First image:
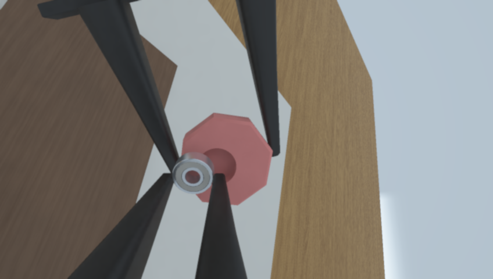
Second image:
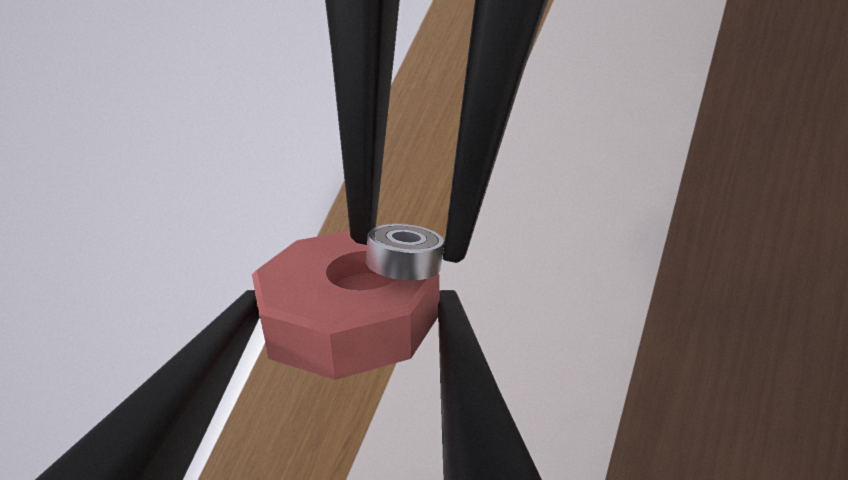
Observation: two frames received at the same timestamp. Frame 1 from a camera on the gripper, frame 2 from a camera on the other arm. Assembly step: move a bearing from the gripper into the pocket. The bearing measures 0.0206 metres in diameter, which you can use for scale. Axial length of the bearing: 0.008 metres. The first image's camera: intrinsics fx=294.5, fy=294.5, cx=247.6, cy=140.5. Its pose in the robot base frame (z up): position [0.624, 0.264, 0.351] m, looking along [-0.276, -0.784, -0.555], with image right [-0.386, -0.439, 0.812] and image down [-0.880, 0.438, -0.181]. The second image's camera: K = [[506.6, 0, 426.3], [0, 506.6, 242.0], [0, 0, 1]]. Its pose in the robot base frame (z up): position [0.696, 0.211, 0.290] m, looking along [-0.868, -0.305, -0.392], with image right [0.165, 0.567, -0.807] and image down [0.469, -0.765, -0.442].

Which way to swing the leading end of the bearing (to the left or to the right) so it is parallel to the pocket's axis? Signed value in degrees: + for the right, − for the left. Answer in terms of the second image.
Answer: +7
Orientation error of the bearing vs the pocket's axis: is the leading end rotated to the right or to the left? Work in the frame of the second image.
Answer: Left
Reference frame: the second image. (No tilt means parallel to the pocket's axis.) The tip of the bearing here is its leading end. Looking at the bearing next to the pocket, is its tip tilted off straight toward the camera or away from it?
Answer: Its tip is tilted off toward the camera.
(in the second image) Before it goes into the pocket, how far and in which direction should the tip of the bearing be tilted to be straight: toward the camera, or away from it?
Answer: 7° away from the camera
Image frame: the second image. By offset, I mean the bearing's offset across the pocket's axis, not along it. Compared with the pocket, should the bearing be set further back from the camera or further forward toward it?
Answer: Further back
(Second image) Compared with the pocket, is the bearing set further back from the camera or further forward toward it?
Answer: Further forward
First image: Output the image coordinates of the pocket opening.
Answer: (216, 167)
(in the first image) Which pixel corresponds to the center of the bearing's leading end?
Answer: (194, 169)
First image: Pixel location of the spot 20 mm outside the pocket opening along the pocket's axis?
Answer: (217, 181)
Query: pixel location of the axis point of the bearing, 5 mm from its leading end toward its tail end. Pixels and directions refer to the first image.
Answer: (193, 174)
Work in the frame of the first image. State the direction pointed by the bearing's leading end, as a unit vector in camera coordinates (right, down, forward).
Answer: [-0.03, -0.40, 0.92]
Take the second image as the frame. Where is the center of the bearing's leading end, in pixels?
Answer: (403, 263)
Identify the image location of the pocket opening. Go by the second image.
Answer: (364, 269)
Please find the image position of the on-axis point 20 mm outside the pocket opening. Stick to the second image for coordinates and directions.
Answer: (359, 204)
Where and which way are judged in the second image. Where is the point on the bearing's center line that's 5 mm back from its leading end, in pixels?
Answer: (405, 246)
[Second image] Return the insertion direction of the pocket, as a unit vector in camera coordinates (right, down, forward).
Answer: [0.00, 0.88, 0.48]
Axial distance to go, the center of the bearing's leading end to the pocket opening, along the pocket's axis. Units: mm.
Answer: 3.6 mm
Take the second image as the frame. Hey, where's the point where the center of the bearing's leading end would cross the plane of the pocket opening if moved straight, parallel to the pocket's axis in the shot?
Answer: (403, 274)
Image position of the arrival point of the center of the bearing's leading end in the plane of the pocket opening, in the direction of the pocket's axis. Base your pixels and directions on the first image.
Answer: (195, 167)
